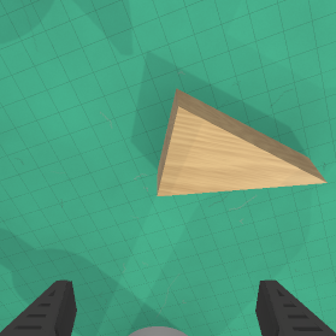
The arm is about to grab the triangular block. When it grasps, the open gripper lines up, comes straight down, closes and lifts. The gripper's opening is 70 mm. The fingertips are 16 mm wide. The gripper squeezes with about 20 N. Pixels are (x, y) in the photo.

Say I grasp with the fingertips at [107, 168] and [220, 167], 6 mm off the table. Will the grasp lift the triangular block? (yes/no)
no
